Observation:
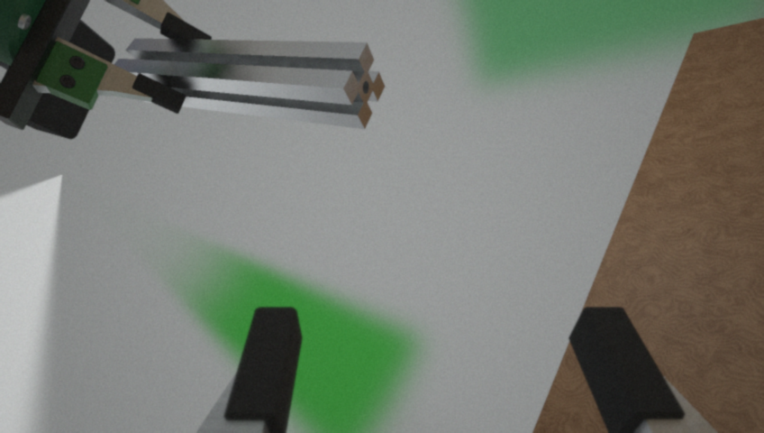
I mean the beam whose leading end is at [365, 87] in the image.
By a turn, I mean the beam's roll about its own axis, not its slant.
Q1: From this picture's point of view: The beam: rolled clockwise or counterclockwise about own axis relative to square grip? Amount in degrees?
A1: clockwise, 10.5°
